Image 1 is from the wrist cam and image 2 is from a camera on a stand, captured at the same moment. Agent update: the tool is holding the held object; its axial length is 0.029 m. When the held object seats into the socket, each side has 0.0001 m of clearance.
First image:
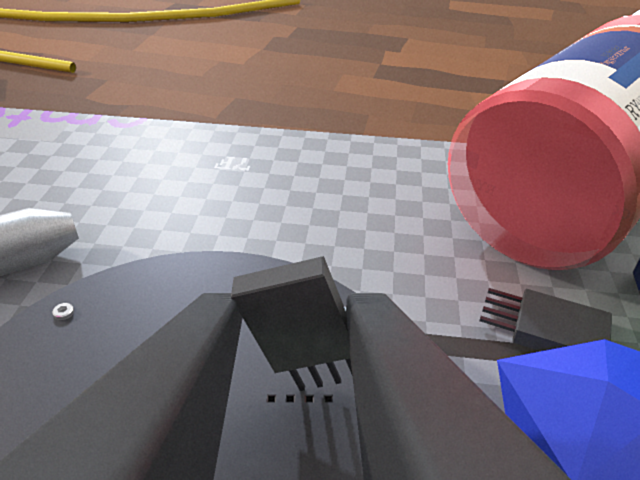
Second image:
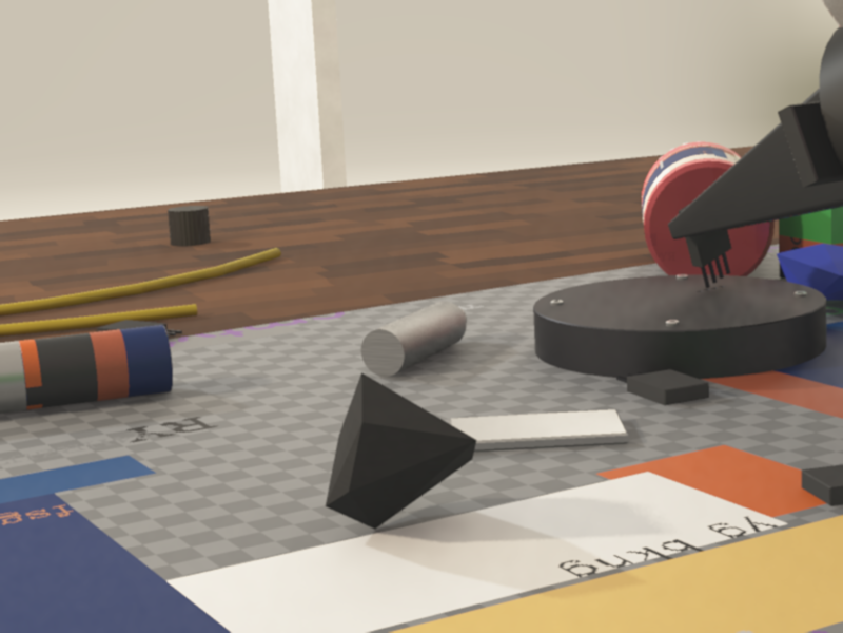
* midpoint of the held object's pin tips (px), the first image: (329,383)
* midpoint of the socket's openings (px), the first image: (299,398)
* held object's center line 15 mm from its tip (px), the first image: (304,332)
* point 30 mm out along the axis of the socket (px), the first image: (299,282)
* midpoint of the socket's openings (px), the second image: (711,288)
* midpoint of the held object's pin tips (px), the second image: (718,280)
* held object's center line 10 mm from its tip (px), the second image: (711,253)
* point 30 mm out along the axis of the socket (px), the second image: (709,199)
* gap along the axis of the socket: 2 mm
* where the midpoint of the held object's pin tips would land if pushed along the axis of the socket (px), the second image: (718,285)
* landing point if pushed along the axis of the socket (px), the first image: (329,389)
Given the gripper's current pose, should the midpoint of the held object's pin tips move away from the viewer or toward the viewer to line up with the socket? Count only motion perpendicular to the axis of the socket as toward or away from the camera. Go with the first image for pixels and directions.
toward
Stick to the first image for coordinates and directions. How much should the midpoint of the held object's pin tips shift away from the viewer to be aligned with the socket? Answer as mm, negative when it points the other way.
-2
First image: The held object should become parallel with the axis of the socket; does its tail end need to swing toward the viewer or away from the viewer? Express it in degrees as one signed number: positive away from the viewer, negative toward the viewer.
1
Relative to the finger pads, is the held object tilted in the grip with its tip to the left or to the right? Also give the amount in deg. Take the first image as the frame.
18° right
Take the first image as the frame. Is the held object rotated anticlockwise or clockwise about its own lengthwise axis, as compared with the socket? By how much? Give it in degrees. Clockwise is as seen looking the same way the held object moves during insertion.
0°
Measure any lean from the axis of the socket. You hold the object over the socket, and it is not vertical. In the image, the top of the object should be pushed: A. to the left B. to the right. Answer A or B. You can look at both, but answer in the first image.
B
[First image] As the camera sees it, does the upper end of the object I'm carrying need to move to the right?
Yes
